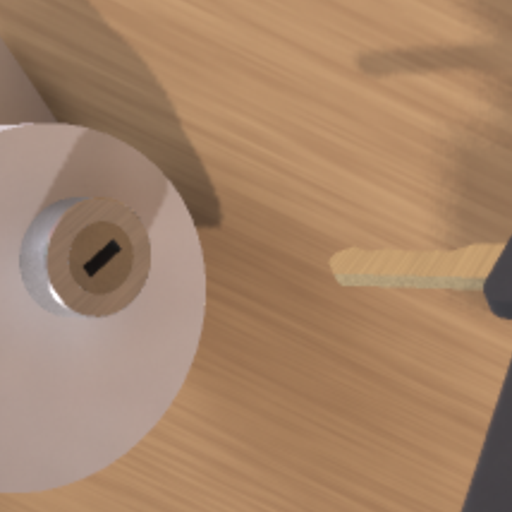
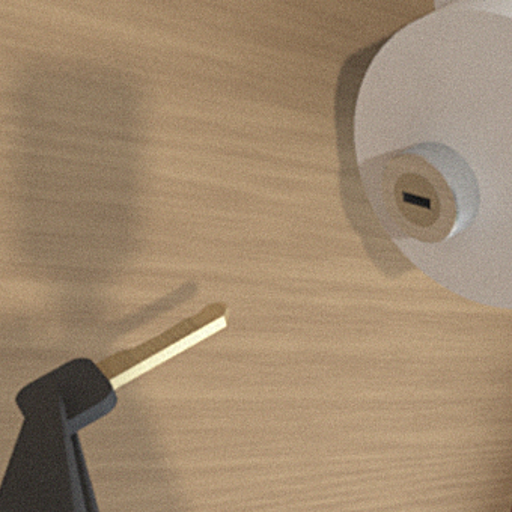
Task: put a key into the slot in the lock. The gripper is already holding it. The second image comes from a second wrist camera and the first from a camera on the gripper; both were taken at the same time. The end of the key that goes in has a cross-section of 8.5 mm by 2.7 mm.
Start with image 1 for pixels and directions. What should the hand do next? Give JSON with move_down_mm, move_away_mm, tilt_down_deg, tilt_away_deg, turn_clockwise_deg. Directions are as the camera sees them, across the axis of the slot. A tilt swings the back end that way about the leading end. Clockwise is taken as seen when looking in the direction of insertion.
{"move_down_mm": 0.1, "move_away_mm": 0.1, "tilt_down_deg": 0, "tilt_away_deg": 0, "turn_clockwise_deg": 0}
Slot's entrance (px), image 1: (102, 257)
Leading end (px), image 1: (335, 263)
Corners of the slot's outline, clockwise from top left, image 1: (81, 266), (113, 237), (121, 249), (90, 278)
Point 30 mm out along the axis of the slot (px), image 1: (219, 260)
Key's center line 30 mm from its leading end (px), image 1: (484, 266)
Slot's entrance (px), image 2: (416, 200)
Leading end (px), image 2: (225, 308)
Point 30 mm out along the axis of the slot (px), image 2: (317, 255)
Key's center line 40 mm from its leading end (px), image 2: (77, 391)
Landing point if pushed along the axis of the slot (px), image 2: (416, 200)
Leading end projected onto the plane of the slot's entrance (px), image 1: (101, 257)
